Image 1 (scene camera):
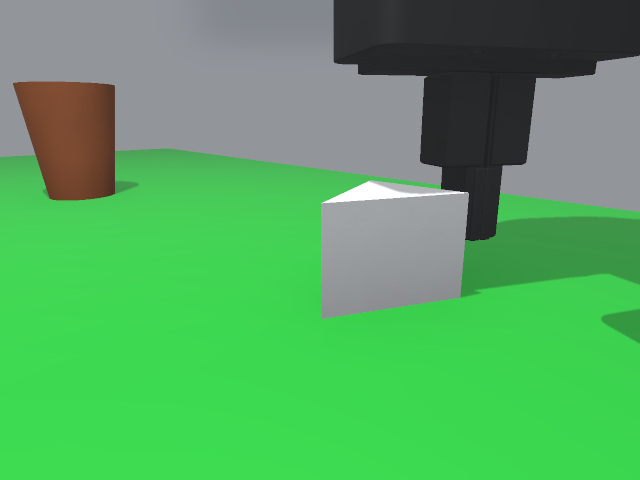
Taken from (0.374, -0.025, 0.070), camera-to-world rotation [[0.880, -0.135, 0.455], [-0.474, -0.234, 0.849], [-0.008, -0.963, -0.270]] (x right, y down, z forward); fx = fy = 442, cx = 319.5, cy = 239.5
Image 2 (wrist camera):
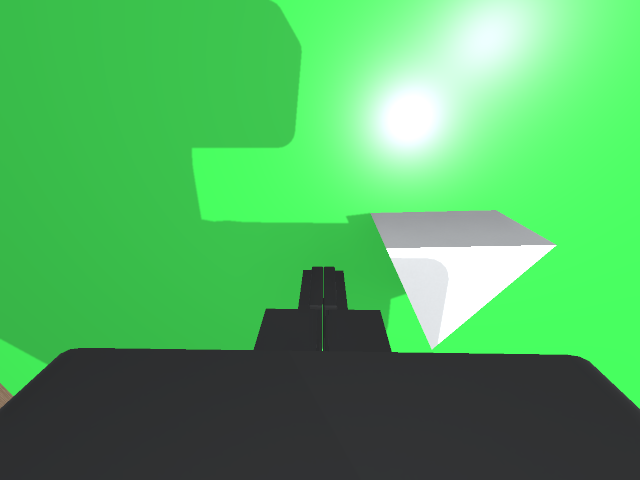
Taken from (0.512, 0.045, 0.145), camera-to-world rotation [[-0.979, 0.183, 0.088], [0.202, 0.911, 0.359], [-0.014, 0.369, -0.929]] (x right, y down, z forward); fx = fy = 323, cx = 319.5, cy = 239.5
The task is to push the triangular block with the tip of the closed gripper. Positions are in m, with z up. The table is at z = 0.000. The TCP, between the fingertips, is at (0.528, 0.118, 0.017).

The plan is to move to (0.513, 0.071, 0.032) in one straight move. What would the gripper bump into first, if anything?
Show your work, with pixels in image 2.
Path of the gripper's tip: (323, 287) to (336, 188)
Height above the table: 0.017 m to 0.032 m
Nothing is in the way.
Answer: Nothing

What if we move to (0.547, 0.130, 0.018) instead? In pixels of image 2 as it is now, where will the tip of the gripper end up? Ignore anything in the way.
(289, 318)
